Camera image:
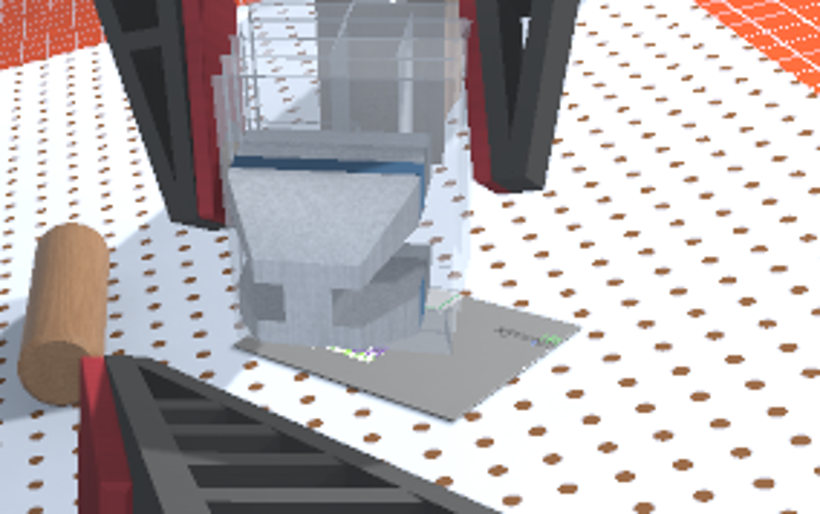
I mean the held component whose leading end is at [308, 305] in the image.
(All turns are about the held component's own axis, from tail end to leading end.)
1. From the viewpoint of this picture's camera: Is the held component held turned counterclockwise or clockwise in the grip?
clockwise
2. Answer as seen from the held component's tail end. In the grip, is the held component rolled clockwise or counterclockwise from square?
counterclockwise
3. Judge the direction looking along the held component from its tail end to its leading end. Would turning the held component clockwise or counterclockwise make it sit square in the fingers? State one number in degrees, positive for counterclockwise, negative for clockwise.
-11
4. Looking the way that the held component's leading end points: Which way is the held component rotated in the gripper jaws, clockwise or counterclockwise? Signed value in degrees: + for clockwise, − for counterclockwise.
-11
